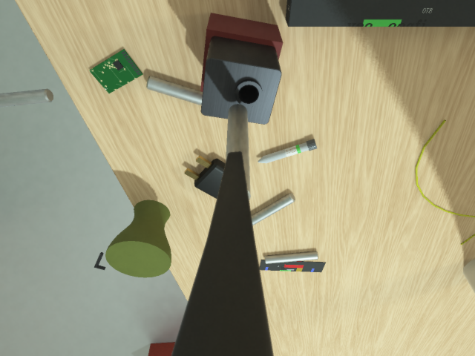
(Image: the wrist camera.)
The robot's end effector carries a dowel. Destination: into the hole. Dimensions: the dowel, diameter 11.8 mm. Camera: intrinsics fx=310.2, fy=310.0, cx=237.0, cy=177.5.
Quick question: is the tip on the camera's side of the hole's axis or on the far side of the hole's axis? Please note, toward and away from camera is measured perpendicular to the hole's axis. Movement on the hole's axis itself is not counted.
far side
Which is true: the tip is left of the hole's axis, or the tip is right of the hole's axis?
left
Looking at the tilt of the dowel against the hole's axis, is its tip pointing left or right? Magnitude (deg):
0°
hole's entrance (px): [248, 94]
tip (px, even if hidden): [237, 111]
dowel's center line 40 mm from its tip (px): [237, 150]
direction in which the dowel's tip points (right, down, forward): [0.00, -0.67, 0.75]
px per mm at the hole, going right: 1.6
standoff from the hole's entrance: 7.7 mm
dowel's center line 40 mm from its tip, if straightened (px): [237, 150]
